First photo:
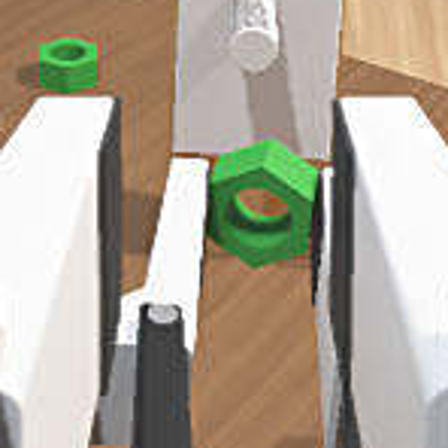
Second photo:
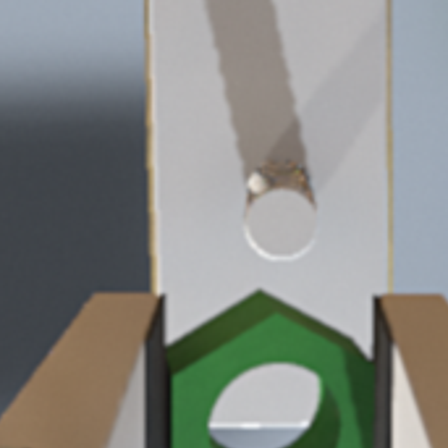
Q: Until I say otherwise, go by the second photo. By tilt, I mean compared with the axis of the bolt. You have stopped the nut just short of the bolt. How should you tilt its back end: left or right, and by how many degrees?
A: Left, 10°
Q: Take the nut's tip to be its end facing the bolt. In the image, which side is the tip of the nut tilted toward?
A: Left
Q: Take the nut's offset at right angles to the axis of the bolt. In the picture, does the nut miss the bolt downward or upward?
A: It misses downward in the picture.
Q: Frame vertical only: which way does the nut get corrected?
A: Toward the top
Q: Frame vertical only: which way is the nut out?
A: Toward the bottom
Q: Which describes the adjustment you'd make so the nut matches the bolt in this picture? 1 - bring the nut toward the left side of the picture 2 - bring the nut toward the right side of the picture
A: 2
